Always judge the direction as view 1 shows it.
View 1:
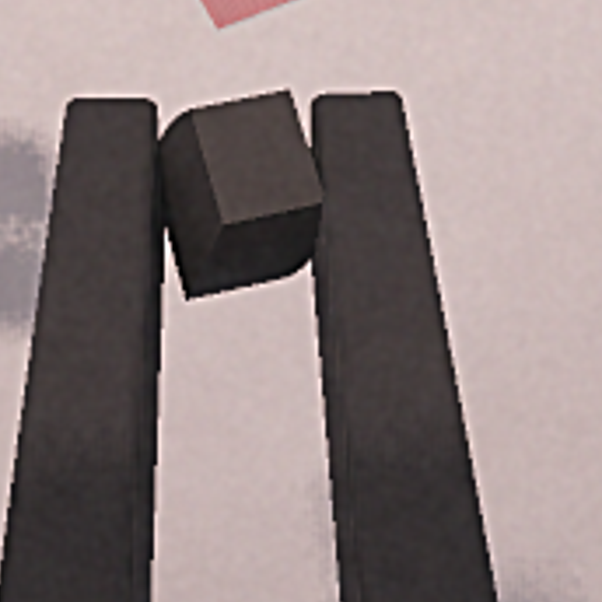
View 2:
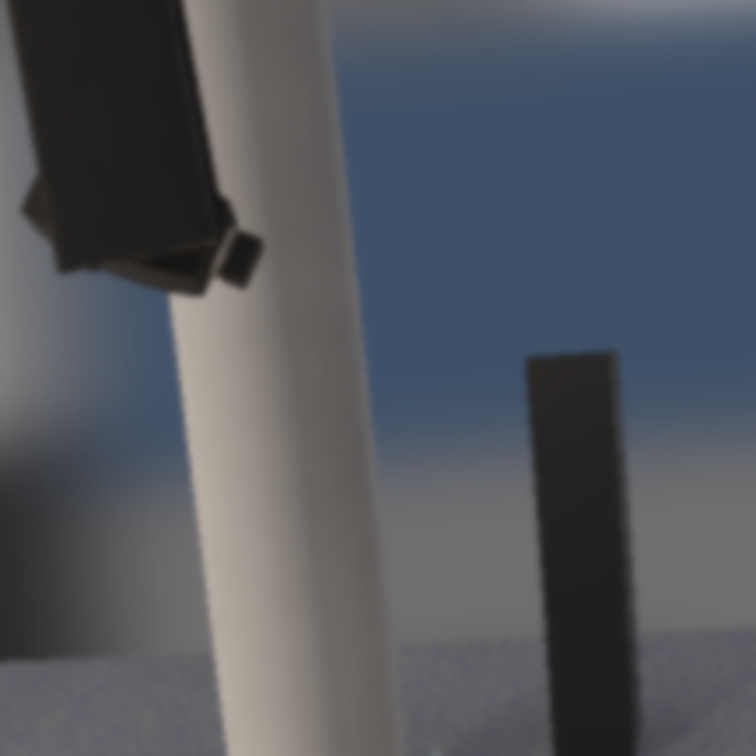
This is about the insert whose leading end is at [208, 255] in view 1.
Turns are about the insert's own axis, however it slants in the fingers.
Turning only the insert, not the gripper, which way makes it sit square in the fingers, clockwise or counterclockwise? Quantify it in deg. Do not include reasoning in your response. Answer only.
Clockwise, 15°
